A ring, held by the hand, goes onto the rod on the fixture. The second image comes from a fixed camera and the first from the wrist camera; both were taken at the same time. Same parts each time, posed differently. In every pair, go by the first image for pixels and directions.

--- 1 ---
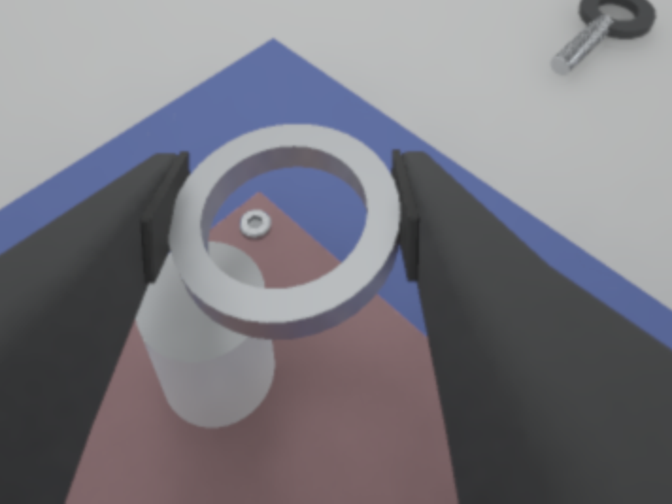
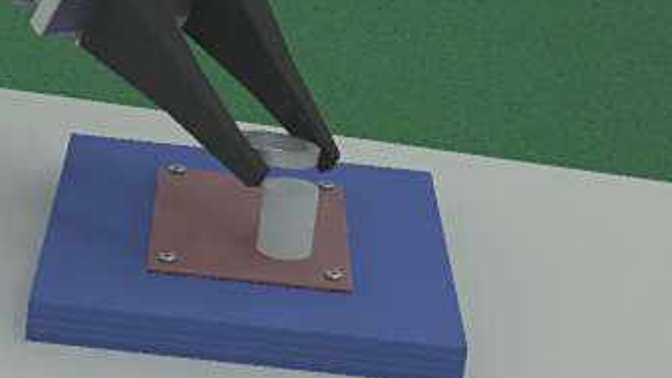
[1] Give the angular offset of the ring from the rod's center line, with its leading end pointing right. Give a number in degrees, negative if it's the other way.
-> 5

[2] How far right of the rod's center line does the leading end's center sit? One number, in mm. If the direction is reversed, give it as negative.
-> 11.1

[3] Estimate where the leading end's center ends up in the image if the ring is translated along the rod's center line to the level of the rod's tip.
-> (292, 284)

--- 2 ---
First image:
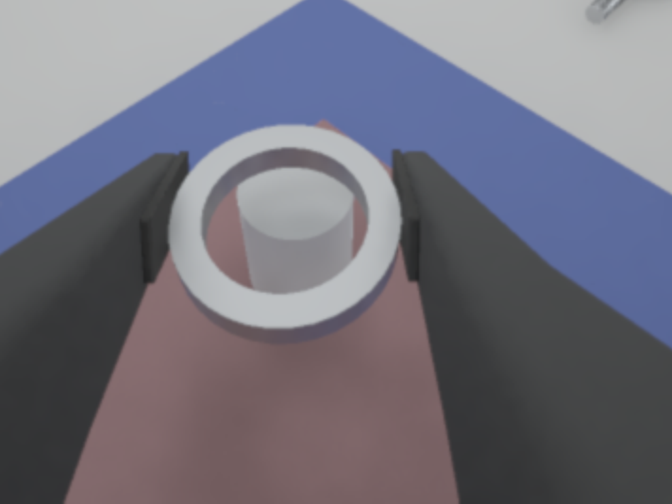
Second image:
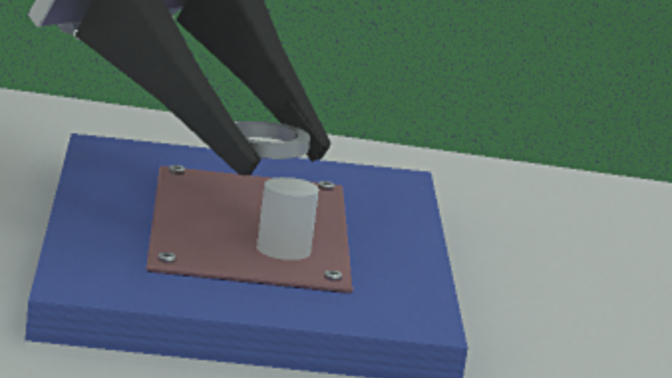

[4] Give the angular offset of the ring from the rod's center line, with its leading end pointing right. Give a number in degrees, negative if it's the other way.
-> 1

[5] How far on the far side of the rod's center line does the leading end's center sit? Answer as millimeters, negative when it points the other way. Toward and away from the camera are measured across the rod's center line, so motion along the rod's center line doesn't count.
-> -12.1

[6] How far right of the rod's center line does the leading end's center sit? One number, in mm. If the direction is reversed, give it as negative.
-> -1.4

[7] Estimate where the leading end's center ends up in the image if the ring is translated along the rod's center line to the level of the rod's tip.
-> (290, 272)

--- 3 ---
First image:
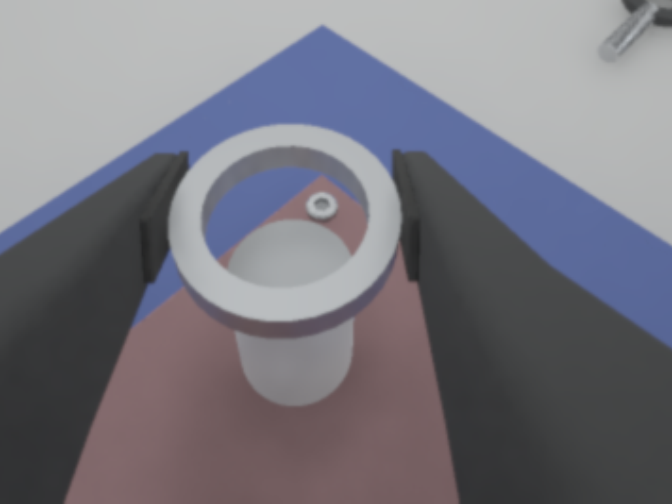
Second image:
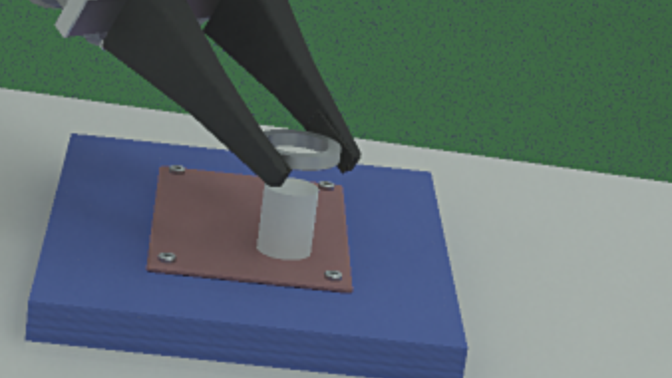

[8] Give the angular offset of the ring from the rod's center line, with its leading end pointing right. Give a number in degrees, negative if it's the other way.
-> 0

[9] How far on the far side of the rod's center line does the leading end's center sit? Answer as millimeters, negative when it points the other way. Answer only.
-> 0.0

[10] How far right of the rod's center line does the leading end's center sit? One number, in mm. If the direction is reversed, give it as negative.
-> 0.0

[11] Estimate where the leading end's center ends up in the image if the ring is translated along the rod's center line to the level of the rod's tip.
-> (290, 274)

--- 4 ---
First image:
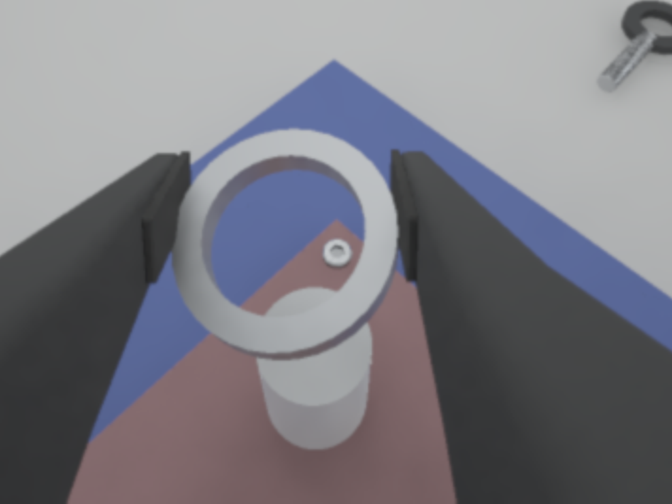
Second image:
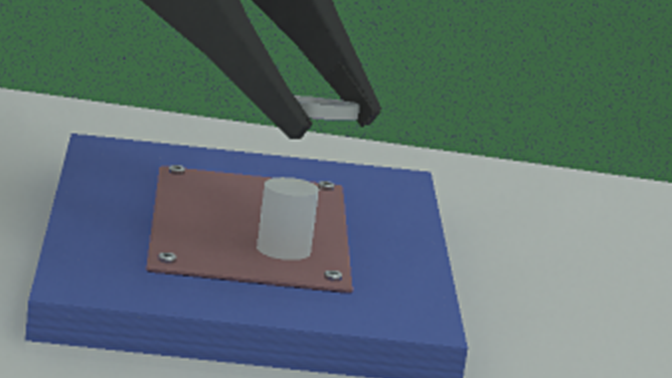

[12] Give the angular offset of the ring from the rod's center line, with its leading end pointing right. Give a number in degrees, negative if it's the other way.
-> 8

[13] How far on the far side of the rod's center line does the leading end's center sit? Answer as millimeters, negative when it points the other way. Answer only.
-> 2.9

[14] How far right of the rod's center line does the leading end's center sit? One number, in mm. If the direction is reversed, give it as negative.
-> -2.1

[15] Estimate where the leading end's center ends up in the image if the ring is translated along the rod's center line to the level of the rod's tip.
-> (296, 323)

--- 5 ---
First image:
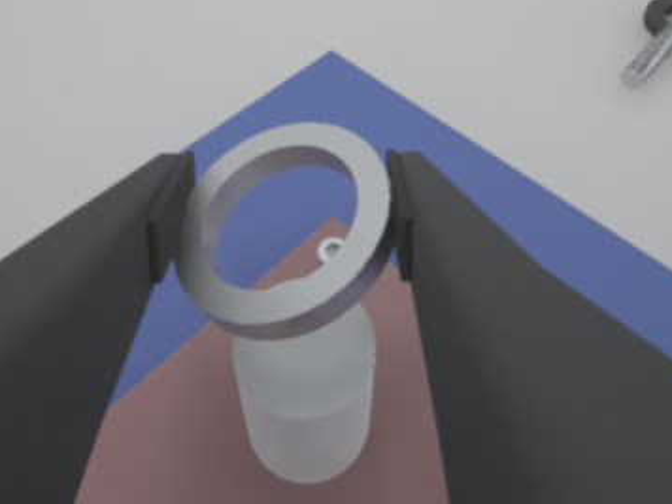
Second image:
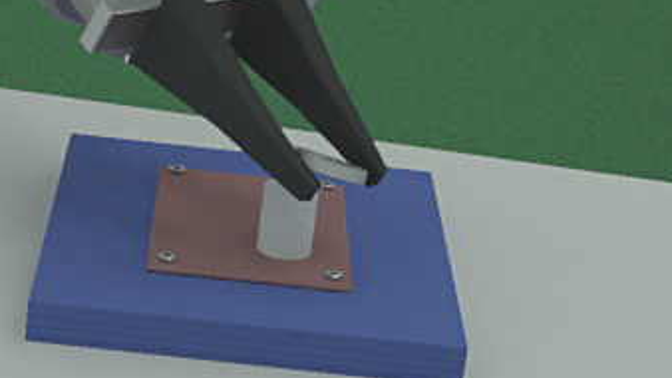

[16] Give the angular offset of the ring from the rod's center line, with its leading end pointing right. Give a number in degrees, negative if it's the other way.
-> 18

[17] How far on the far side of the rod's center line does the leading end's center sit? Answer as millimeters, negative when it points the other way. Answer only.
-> 9.3

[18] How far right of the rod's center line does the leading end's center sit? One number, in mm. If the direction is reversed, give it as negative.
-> -0.6

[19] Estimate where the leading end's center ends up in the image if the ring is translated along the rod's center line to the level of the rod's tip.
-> (293, 267)
